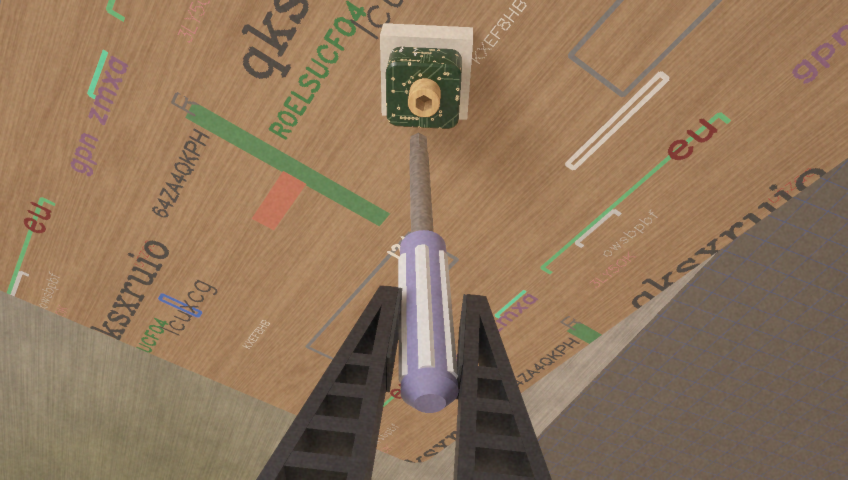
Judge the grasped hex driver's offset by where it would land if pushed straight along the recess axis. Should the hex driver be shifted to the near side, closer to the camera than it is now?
No
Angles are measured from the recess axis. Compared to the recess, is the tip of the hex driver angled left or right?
Left.
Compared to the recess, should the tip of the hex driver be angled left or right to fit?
Right.
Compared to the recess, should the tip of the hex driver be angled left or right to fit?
Right.
